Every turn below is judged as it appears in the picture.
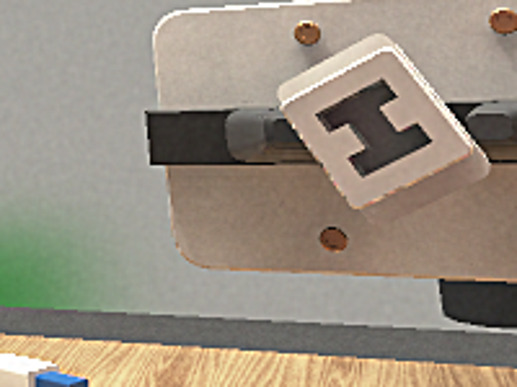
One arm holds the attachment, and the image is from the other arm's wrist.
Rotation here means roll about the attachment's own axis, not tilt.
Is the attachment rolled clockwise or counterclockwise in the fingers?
Counterclockwise
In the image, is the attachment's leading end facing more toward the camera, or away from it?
Toward
